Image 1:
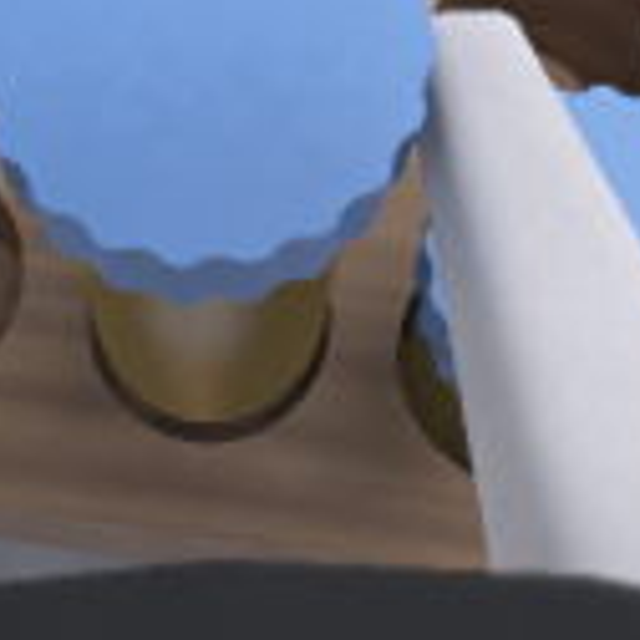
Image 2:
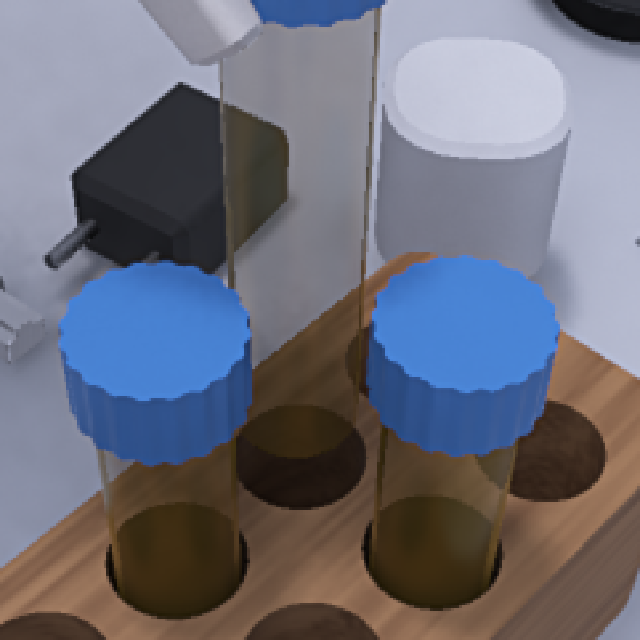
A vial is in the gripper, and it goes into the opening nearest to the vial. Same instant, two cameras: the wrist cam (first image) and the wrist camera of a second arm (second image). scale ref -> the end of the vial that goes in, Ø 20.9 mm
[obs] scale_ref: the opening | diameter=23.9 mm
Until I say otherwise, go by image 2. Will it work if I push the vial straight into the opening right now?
Yes. It's lined up and straight, so slide it straight in.
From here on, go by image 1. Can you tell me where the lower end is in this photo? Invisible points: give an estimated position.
(209, 305)
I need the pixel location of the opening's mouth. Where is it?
(209, 314)
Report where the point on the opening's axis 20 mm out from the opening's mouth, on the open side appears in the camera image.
(206, 280)
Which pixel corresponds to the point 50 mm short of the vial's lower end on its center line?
(207, 200)
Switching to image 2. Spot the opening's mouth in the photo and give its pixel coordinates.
(299, 455)
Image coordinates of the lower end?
(295, 413)
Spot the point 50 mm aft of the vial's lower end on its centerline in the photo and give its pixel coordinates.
(297, 186)
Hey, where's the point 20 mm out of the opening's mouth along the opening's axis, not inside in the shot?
(300, 379)
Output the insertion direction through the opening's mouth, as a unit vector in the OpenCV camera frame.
[-0.03, 0.59, 0.81]
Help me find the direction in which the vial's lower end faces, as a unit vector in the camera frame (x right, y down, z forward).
[-0.03, 0.58, 0.81]
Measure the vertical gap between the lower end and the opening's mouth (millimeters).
11.0 mm
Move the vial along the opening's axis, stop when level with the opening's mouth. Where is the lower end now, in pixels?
(295, 454)
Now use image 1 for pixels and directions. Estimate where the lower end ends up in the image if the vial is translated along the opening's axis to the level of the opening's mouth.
(211, 323)
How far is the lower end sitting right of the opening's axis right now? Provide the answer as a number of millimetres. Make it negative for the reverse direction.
+0.2
